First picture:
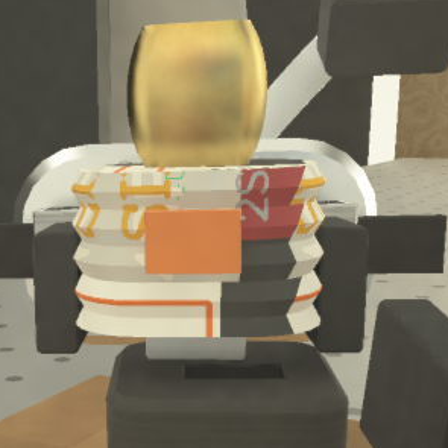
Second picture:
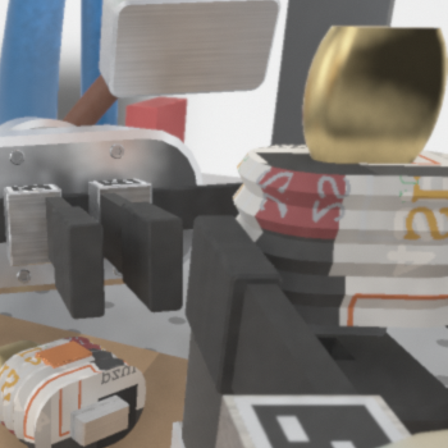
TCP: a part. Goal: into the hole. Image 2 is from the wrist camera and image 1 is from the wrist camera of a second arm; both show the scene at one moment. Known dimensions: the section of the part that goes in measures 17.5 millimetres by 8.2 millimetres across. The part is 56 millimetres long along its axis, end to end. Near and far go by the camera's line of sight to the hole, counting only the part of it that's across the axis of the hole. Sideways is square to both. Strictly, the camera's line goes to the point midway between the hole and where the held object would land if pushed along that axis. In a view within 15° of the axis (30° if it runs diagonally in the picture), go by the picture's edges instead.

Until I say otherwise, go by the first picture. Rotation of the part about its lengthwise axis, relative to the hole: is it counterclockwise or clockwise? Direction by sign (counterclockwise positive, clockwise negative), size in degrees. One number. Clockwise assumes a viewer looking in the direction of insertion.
-3
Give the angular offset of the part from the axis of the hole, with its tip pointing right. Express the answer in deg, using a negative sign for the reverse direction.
0
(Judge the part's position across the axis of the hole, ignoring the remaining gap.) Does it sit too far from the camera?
No.
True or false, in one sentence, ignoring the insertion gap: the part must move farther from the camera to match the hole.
True, it must move farther from the camera.
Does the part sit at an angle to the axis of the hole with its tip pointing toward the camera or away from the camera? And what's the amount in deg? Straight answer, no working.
0°
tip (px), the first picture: (196, 353)
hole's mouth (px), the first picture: (233, 370)
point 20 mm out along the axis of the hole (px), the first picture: (235, 263)
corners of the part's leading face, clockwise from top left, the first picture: (152, 347), (242, 348), (242, 359), (148, 358)
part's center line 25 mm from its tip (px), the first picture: (195, 215)
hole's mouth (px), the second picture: (297, 348)
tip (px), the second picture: (331, 325)
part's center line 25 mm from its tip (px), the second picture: (353, 204)
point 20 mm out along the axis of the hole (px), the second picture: (312, 253)
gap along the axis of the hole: 4 mm
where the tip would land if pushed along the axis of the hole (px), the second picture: (328, 343)
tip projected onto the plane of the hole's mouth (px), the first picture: (195, 374)
